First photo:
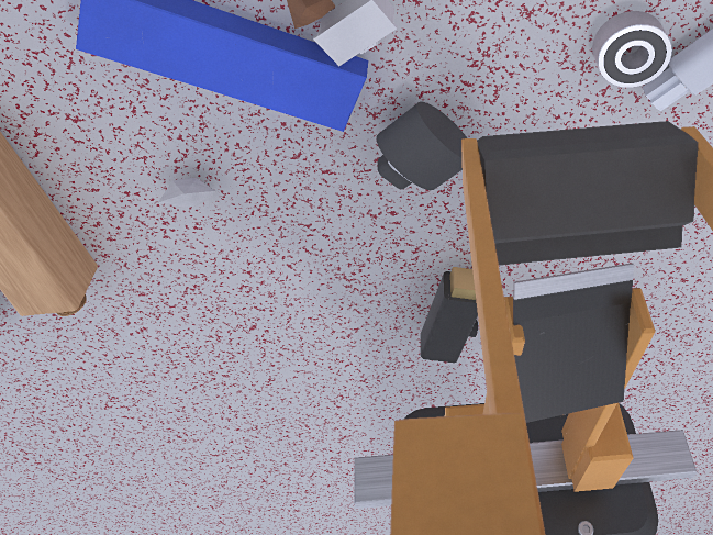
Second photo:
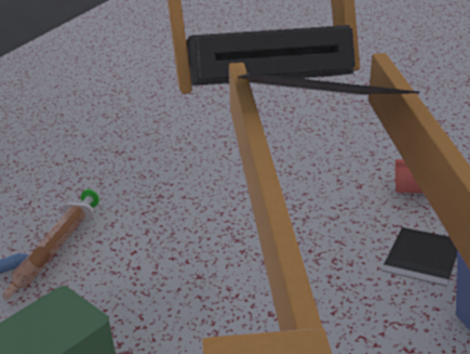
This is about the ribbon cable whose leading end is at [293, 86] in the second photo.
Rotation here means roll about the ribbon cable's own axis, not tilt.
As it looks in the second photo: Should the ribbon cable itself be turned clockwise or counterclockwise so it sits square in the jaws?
Counterclockwise
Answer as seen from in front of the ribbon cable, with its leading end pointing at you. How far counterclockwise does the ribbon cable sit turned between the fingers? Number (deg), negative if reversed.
10
